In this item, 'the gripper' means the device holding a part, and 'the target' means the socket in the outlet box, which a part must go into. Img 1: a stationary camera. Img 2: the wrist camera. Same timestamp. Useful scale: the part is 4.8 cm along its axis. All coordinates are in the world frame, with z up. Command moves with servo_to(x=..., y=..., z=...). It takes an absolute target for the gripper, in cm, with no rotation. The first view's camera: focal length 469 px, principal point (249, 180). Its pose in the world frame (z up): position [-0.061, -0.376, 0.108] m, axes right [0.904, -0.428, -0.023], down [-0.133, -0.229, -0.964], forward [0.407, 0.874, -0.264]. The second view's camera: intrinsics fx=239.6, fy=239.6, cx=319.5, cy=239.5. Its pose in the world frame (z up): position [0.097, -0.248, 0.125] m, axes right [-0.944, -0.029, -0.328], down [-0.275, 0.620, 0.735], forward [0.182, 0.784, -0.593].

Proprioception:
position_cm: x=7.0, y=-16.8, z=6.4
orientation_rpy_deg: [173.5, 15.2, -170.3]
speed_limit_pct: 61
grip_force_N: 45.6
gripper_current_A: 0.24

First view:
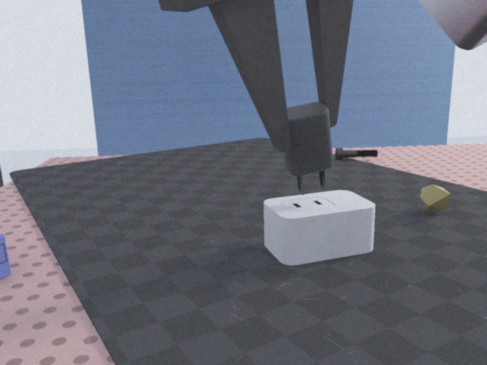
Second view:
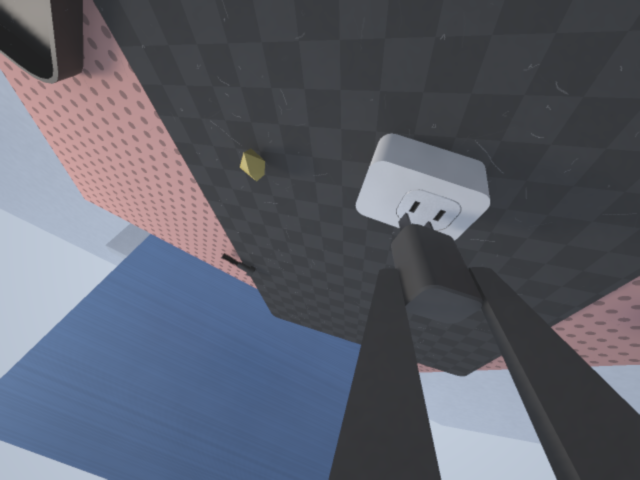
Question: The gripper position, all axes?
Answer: x=7.0, y=-16.8, z=6.4
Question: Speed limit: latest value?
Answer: 61%
